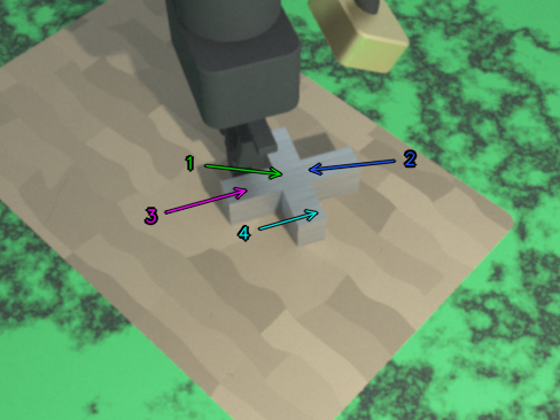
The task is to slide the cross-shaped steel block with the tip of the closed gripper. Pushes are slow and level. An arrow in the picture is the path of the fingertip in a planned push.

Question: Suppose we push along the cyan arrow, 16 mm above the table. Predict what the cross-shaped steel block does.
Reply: It slides, and turns counterclockwise by about 25° (seen from above).
